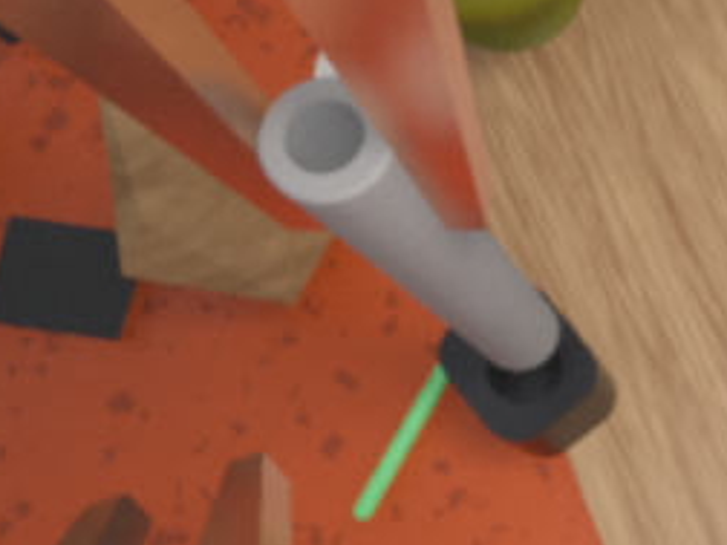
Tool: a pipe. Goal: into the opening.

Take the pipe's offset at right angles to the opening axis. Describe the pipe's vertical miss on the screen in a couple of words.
Too far up

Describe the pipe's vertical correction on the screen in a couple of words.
Move it down

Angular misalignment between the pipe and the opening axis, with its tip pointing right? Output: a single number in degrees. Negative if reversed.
0

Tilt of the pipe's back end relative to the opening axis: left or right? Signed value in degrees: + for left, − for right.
0

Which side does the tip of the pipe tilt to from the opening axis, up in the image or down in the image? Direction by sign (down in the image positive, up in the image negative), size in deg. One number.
0

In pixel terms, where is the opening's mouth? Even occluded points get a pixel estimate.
(524, 367)

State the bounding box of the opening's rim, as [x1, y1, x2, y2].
[486, 331, 562, 405]

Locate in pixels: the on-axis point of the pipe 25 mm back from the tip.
(486, 298)

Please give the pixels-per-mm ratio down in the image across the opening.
3.6

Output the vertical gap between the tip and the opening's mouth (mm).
10.8

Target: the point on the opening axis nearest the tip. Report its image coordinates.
(511, 356)

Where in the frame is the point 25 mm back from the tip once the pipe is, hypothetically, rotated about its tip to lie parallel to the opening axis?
(486, 298)

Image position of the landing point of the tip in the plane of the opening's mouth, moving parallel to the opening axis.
(531, 344)
